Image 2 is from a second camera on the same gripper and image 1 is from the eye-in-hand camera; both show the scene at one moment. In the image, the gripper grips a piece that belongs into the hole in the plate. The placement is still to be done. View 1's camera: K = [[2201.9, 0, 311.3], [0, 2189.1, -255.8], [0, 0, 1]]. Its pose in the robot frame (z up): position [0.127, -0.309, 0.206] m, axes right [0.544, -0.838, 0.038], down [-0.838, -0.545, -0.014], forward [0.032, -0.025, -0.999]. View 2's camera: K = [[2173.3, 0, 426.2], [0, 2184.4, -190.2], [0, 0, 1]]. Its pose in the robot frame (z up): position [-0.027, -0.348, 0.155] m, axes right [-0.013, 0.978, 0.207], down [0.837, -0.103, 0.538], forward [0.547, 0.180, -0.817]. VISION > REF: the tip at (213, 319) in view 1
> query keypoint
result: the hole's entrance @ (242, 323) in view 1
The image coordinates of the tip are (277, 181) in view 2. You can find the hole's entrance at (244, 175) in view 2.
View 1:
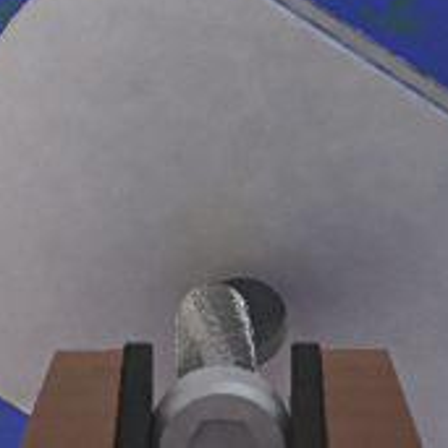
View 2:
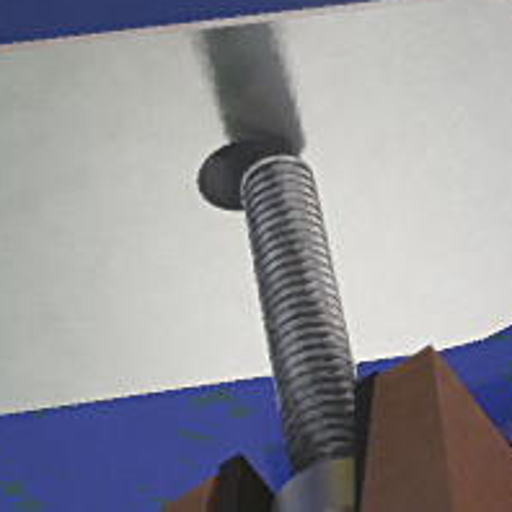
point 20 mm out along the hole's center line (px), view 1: (244, 393)
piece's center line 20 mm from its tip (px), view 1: (217, 389)
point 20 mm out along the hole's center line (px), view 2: (283, 366)
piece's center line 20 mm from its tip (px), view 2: (315, 377)
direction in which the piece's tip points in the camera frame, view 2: [-0.19, -0.55, 0.81]
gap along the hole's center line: 1.7 mm
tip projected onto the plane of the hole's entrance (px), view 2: (273, 166)
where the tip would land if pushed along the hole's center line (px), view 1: (213, 313)

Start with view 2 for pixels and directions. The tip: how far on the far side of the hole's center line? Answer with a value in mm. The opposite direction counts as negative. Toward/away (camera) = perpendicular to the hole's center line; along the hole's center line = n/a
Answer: -0.3

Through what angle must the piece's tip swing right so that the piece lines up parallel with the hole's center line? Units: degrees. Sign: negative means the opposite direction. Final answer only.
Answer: -1

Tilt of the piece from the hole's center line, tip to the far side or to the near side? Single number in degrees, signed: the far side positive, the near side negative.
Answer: -1

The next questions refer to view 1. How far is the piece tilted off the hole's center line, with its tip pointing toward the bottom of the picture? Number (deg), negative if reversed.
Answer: 0

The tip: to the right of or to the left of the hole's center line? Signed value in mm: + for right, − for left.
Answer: -2.3

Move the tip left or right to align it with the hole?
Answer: right

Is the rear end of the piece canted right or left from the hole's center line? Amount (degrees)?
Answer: 1 deg right

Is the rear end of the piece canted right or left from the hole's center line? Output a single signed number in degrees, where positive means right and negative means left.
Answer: 1
